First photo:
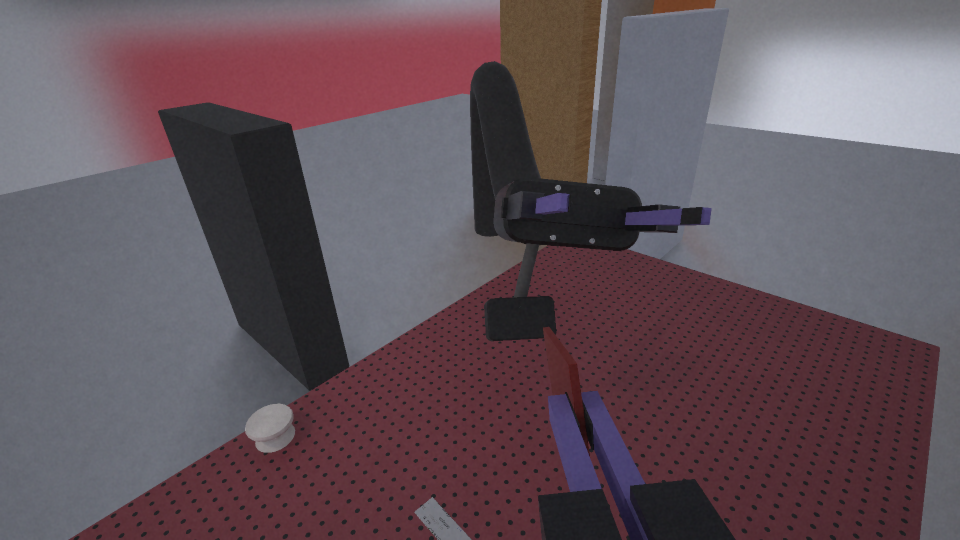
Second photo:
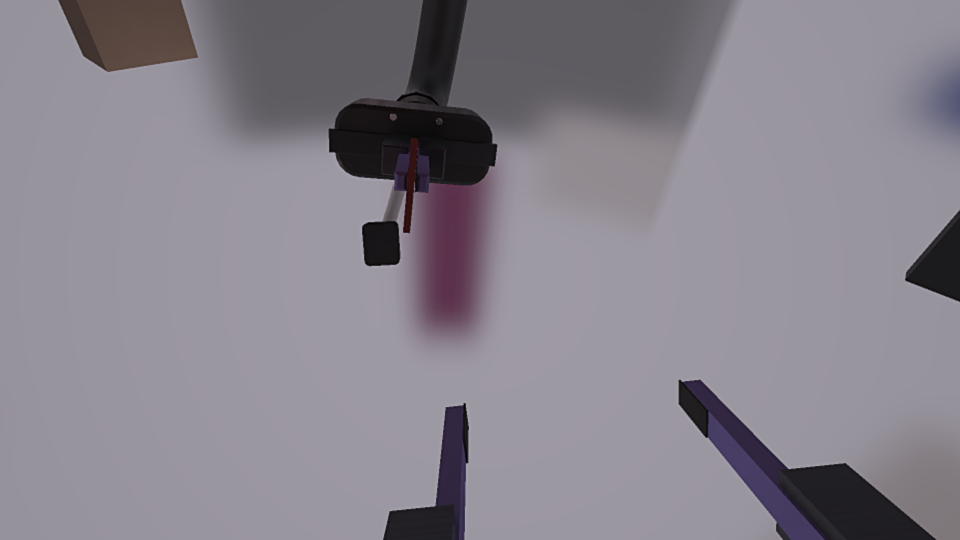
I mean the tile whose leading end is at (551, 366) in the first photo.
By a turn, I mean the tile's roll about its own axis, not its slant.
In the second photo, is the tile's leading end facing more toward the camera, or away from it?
toward

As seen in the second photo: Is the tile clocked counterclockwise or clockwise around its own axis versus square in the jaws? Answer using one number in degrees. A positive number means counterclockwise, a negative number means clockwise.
-2.2
